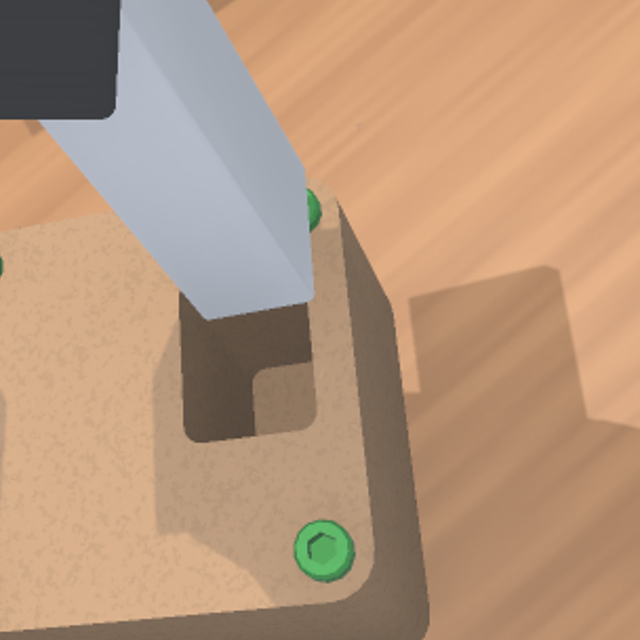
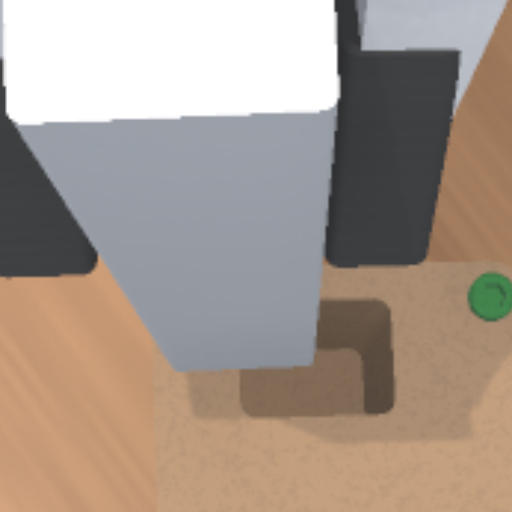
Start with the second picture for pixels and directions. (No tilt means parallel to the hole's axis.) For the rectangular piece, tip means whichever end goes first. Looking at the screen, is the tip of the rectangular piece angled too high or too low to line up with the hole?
Too high

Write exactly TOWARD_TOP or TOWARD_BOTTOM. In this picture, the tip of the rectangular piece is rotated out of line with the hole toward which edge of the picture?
TOWARD_TOP

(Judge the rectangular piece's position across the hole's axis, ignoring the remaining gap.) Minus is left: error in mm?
-11 mm

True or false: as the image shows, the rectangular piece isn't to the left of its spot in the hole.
False

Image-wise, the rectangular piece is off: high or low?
High

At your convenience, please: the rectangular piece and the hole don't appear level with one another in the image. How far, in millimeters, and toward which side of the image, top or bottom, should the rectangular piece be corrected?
Toward the bottom, 4 mm

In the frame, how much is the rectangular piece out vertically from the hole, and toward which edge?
4 mm, toward the top edge

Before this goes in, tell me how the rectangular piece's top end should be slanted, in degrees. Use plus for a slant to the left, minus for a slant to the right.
-4°

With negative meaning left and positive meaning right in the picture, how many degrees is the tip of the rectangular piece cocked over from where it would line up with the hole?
4°

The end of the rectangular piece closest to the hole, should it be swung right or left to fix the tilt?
It should be swung left.
